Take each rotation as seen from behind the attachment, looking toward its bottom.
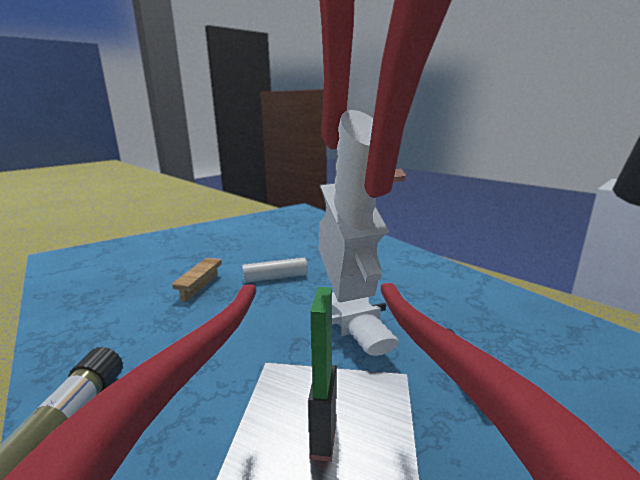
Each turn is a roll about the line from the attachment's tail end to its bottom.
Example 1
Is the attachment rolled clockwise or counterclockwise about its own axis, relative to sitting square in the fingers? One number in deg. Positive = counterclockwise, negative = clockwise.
-8.7
